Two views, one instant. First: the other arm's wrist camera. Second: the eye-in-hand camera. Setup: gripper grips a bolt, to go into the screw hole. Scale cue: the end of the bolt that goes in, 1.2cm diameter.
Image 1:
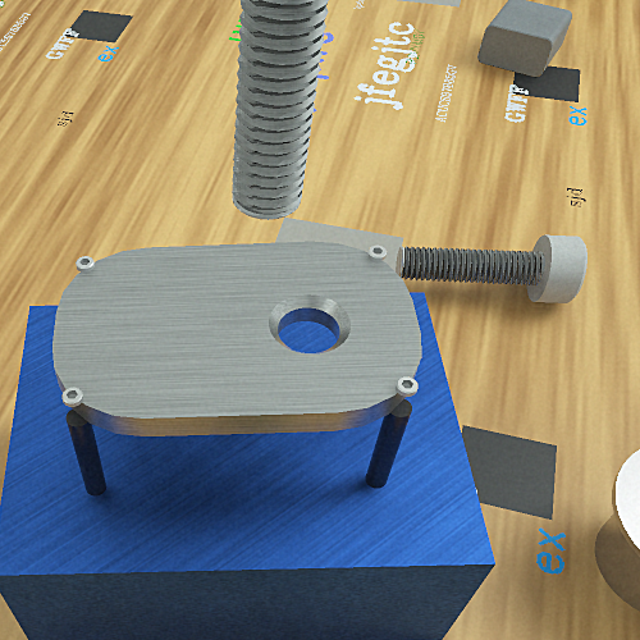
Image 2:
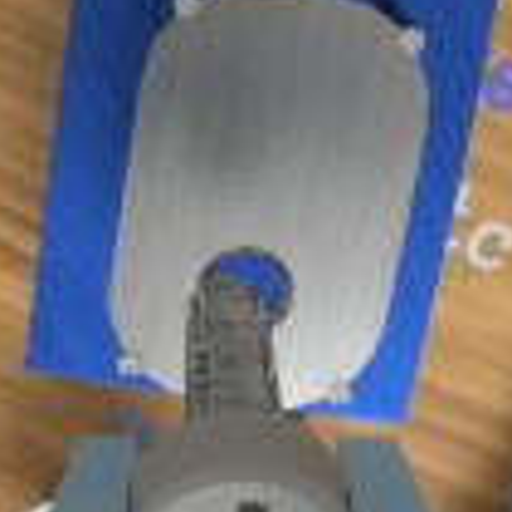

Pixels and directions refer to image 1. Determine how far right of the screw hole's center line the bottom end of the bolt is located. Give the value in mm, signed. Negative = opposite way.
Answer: -10.4
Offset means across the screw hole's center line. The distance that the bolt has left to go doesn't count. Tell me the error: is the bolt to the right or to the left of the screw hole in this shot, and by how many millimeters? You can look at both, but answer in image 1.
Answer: To the left, 10.4 millimeters
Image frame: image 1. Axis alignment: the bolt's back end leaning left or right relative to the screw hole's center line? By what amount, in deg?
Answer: 1 degree right
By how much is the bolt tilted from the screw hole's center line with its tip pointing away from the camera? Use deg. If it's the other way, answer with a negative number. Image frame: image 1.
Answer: -1
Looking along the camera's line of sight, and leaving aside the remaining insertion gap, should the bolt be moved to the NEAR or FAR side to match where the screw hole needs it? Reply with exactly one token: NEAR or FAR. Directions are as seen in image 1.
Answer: FAR
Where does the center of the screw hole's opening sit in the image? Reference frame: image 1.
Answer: [309, 323]
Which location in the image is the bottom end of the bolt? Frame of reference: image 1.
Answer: [266, 199]
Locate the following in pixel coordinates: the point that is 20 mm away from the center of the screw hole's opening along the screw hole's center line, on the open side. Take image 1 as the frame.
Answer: [320, 248]
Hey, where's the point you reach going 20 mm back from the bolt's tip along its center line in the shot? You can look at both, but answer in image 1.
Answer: [277, 81]
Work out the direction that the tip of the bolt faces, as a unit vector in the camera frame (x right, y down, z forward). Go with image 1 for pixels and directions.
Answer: [0.02, 0.57, 0.82]
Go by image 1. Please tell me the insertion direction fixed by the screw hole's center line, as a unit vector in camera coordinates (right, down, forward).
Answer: [0.04, 0.55, 0.83]
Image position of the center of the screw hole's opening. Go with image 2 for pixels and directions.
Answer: [245, 292]
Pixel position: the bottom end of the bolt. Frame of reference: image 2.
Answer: [227, 310]
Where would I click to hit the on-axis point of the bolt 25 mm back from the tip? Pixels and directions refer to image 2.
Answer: [232, 394]
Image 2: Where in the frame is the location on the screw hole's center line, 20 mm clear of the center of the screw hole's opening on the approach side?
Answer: [248, 340]
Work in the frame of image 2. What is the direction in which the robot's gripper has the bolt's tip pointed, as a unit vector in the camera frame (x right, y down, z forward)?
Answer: [-0.01, -0.15, 0.99]
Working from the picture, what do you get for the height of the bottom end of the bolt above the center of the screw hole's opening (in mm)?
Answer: 35.7
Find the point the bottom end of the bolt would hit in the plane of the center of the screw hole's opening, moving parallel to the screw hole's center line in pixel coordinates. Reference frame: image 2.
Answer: [226, 228]
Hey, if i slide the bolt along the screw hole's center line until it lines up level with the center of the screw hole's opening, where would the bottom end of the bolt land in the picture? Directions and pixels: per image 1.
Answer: [257, 344]
